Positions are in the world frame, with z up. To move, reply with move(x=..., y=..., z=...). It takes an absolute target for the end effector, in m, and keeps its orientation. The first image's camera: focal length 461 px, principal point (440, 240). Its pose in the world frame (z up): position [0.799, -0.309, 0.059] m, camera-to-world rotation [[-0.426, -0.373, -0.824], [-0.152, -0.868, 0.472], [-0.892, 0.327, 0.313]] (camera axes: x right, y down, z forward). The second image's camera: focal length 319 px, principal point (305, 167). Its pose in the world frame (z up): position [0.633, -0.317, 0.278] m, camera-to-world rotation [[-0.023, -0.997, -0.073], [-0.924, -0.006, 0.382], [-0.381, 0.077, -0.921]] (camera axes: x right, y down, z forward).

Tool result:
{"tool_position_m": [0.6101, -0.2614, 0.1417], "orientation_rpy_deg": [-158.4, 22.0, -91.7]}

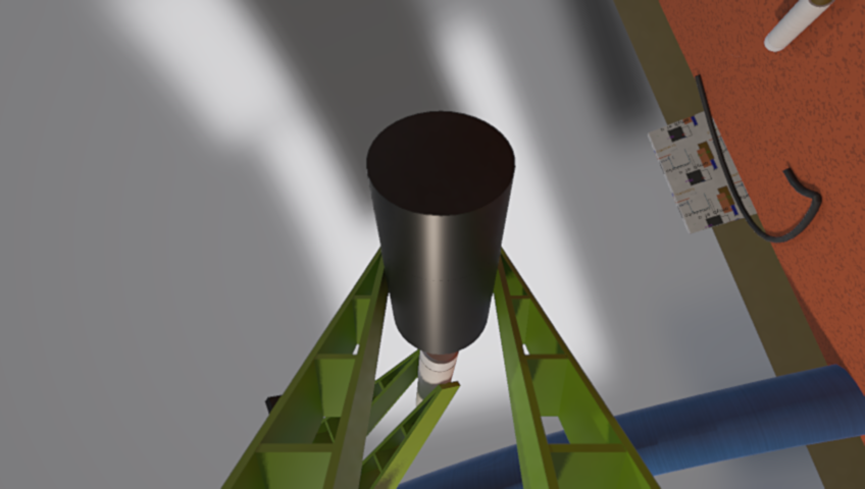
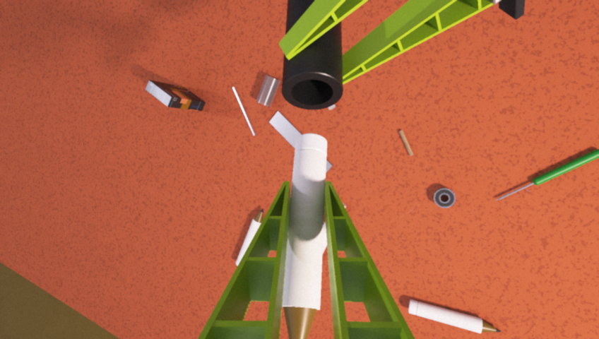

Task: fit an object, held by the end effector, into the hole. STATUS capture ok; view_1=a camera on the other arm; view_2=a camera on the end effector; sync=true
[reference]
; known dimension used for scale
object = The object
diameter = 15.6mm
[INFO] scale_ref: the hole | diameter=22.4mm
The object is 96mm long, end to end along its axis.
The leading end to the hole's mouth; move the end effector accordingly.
move(x=0.6356, y=-0.2574, z=0.1288)

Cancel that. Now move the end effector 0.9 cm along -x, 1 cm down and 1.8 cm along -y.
move(x=0.6011, y=-0.2794, z=0.1317)
